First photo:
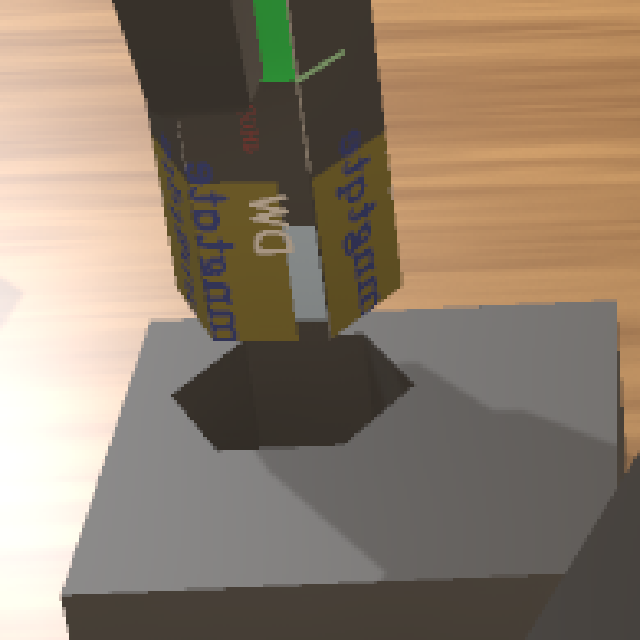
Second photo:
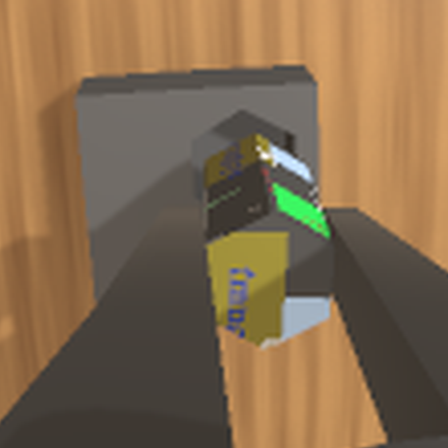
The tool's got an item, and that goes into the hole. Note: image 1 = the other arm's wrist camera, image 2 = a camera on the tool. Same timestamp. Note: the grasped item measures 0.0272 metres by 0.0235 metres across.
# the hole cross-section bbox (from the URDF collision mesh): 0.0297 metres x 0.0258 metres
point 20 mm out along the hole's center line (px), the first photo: (273, 244)
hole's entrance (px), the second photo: (244, 167)
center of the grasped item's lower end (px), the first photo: (289, 287)
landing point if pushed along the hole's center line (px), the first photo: (302, 385)
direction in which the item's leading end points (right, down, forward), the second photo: [0.03, -0.39, 0.92]
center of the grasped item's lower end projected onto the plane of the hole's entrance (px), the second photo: (248, 171)
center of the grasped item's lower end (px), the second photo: (253, 188)
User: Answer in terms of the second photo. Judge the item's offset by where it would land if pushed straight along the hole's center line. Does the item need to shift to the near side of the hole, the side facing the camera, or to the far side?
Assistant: near
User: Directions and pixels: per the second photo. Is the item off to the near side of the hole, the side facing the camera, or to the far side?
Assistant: far
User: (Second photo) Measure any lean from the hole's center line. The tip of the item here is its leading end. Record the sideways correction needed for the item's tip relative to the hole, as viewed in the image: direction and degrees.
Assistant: Left, 2.2°
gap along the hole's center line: 13.7 mm
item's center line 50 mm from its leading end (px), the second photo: (266, 275)
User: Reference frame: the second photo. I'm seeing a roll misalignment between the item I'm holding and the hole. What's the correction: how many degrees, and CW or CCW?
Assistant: 3.7° CCW
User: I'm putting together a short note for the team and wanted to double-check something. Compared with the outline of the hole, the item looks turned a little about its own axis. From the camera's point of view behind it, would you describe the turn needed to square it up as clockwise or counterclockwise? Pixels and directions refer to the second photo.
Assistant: Counterclockwise
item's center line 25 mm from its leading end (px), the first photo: (263, 99)
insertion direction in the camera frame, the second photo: [-0.01, -0.39, 0.92]
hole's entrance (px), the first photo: (292, 389)
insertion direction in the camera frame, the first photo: [0.04, 0.87, 0.49]
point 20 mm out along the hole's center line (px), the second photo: (251, 193)
